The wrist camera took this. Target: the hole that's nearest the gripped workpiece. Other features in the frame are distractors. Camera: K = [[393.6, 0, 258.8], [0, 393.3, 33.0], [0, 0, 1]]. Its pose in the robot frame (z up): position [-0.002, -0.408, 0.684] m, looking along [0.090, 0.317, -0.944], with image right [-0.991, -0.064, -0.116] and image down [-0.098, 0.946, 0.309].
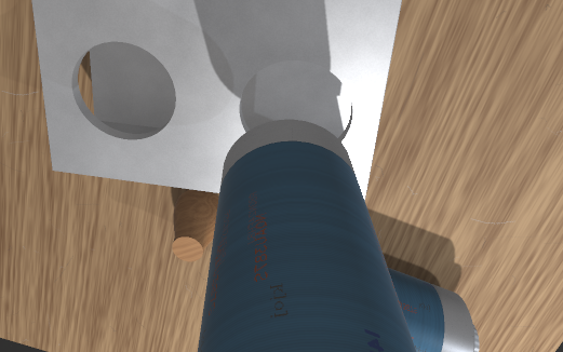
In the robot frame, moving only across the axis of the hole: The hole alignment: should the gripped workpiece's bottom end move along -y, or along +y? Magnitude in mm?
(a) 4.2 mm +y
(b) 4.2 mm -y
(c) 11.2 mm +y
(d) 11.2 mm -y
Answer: d
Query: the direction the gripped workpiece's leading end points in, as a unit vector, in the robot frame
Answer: [0.11, -0.01, -0.99]
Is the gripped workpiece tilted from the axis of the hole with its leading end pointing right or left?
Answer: Left
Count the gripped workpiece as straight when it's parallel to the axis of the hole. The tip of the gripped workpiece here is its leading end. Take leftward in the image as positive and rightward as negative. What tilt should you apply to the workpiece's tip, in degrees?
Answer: -7°
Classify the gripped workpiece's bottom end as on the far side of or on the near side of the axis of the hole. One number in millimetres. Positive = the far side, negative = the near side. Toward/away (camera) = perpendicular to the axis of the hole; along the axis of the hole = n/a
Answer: +11.2
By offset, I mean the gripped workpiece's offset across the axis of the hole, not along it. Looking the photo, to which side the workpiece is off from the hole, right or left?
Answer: Left
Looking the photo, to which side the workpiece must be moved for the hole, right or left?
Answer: Right
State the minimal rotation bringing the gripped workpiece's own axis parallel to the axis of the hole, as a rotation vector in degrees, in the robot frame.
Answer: [1, 7, 0]
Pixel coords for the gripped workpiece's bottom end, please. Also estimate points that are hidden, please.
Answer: (286, 172)
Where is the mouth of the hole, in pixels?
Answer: (295, 112)
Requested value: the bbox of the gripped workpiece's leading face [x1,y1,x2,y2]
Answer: [227, 121, 346, 219]
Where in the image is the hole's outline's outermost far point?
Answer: (291, 160)
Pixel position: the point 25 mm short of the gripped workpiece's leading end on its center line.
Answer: (291, 215)
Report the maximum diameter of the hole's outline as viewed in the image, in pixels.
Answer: 113
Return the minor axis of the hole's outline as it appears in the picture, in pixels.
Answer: 99
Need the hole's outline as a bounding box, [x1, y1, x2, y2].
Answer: [239, 60, 352, 160]
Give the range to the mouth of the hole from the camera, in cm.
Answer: 21.1 cm
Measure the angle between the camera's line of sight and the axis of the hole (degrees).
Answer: 29
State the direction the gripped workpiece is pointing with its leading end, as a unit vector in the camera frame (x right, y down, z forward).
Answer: [0.00, -0.33, 0.94]
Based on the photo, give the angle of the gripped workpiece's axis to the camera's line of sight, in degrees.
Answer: 39
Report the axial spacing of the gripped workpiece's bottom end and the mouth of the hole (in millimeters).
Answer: 34.8
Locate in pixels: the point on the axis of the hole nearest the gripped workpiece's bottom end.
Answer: (292, 152)
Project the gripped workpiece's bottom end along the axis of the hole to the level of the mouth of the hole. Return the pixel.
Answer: (290, 130)
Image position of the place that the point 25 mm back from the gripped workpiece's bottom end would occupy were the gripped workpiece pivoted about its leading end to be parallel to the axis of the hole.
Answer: (283, 214)
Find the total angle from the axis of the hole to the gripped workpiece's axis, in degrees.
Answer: 7
